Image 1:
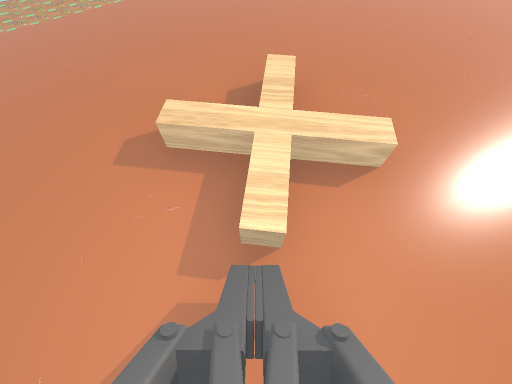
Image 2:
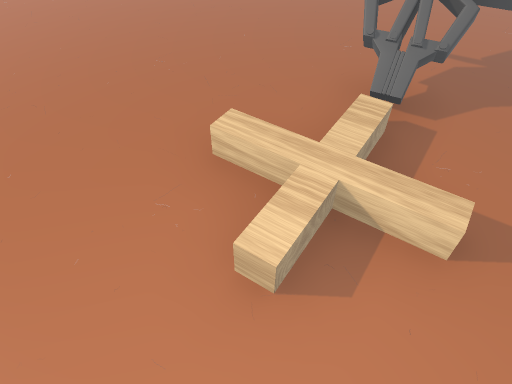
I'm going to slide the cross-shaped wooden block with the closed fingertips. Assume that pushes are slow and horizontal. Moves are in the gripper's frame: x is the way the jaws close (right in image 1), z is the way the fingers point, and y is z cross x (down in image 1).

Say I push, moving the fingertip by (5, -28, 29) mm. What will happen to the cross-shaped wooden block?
It slides along with almost no turn.

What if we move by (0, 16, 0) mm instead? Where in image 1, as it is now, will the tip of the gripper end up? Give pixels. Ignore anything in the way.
(254, 312)
